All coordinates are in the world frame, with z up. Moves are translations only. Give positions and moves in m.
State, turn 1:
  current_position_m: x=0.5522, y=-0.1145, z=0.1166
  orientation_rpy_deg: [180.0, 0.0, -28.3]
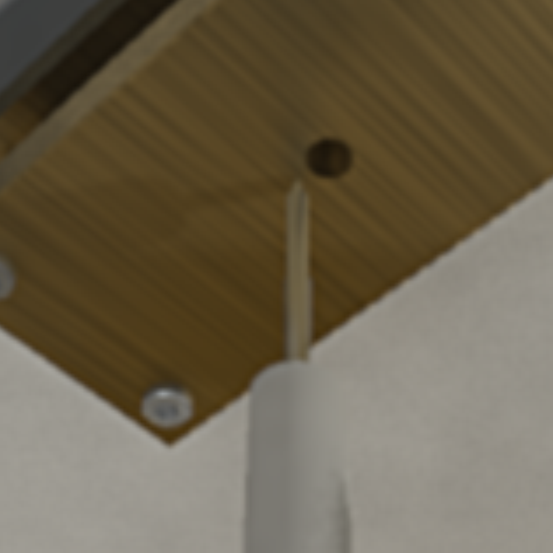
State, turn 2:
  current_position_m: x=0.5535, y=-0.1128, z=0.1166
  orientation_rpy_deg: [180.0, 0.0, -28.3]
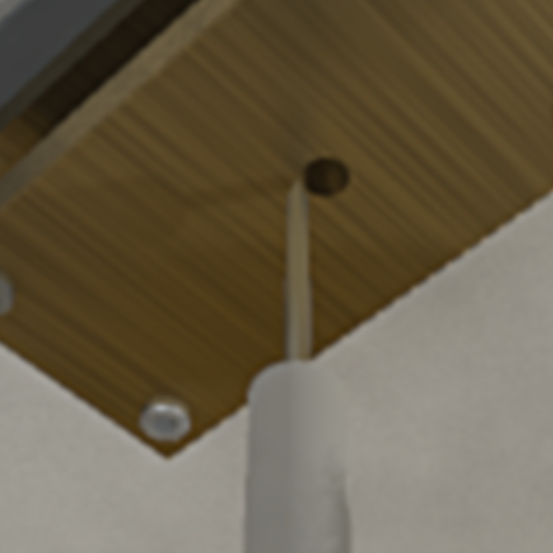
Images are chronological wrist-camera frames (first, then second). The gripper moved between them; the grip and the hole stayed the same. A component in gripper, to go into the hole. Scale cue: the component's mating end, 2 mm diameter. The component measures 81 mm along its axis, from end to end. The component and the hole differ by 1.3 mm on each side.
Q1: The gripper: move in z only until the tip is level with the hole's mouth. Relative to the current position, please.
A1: x=0.0000, y=0.0000, z=-0.0001
